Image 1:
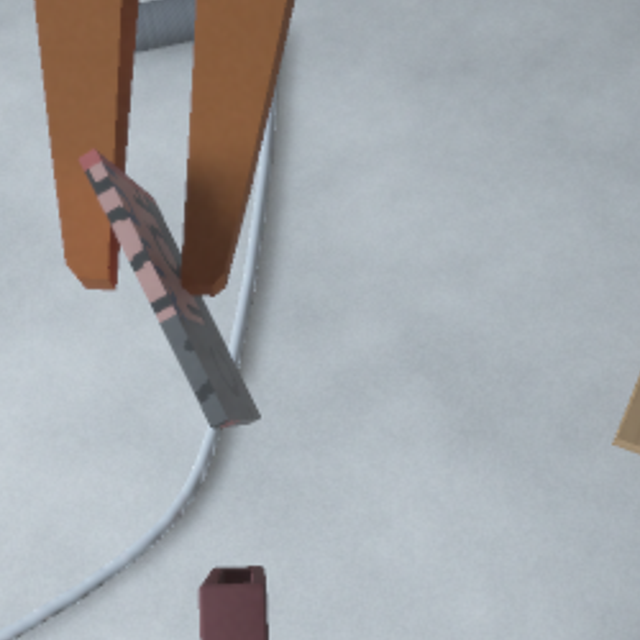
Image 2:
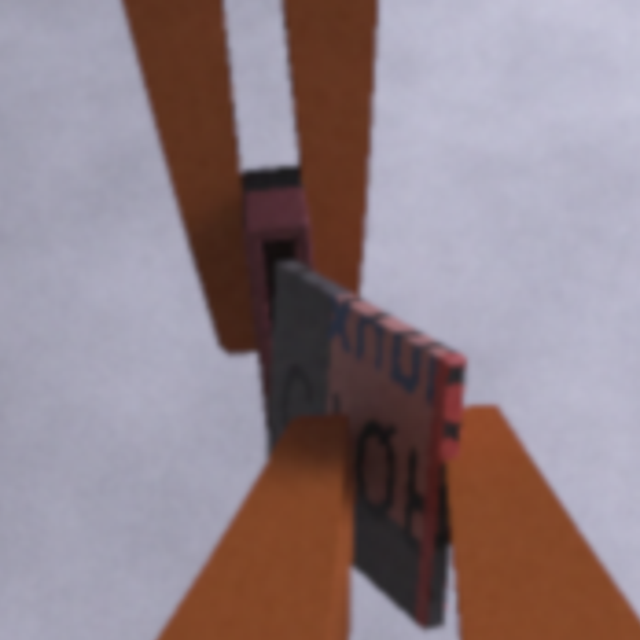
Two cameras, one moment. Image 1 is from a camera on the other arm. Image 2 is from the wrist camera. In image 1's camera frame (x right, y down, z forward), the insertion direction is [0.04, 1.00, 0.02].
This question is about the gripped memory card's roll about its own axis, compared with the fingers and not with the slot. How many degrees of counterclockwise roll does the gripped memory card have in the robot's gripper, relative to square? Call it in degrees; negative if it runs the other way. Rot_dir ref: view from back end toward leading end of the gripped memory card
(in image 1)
-9
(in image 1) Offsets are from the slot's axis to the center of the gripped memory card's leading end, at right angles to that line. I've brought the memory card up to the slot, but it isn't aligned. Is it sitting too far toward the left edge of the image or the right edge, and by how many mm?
The right edge, 1.2 mm
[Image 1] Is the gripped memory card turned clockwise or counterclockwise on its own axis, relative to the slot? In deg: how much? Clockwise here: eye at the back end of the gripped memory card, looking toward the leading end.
10 degrees clockwise
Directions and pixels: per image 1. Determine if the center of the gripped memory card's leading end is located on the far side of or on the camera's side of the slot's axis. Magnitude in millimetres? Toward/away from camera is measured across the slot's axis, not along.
4.7 mm to the camera's side
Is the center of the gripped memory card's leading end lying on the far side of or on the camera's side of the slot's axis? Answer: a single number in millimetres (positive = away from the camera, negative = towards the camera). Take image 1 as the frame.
-4.7
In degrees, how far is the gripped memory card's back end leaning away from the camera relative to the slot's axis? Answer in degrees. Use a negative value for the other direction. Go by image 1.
-1
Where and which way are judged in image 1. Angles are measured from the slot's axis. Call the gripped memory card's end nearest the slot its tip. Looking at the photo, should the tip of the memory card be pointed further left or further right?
It should be pointed further left.
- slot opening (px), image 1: x=235, y=574
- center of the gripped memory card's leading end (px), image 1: x=239, y=423
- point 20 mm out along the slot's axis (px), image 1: x=228, y=412
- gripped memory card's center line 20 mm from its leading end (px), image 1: x=164, y=270
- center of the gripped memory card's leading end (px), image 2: x=279, y=375
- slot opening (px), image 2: x=289, y=345
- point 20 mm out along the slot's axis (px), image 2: x=297, y=422
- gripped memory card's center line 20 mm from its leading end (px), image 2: x=375, y=445
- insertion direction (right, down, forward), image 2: [-0.09, -0.30, 0.95]
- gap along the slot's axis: 18.3 mm
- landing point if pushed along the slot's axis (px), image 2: x=273, y=308
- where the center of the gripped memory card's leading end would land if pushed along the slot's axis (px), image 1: x=245, y=577
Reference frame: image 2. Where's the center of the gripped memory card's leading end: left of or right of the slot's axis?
left
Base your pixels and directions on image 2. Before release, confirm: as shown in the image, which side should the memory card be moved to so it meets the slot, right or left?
Right
